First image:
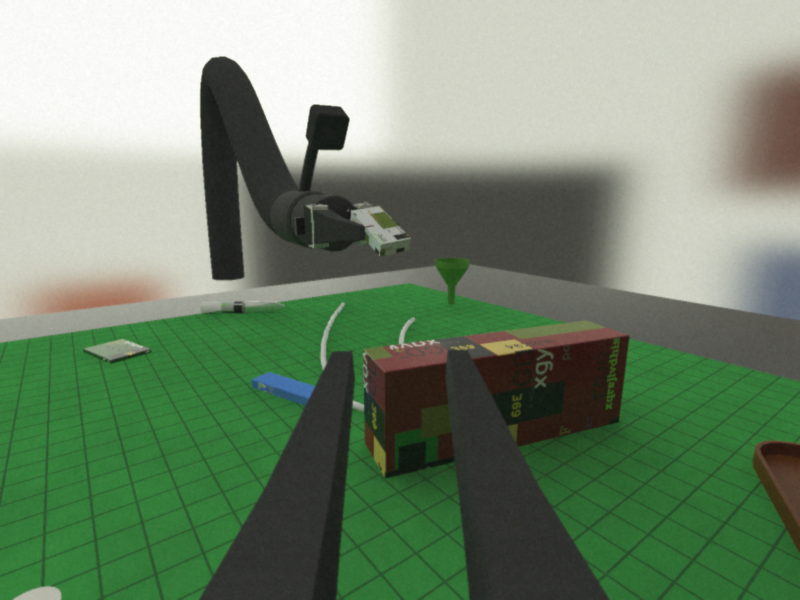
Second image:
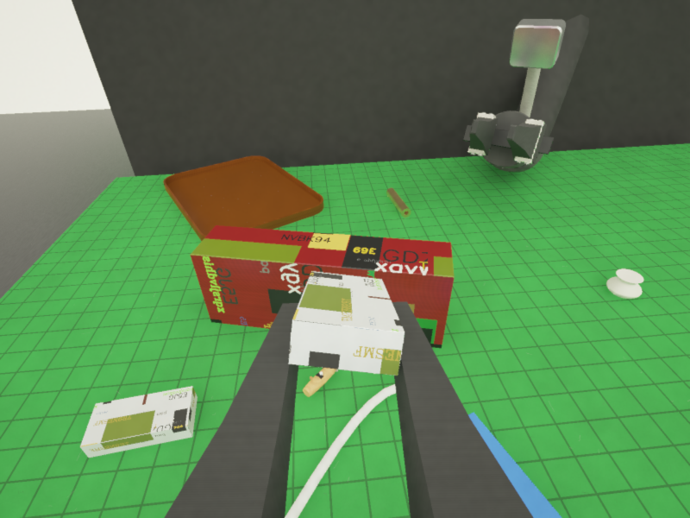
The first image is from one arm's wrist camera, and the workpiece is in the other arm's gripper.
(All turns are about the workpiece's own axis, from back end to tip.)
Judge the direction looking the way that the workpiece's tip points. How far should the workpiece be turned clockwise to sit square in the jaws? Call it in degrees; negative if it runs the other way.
-7
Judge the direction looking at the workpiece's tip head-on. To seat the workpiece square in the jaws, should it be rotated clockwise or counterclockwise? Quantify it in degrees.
Clockwise, 7°
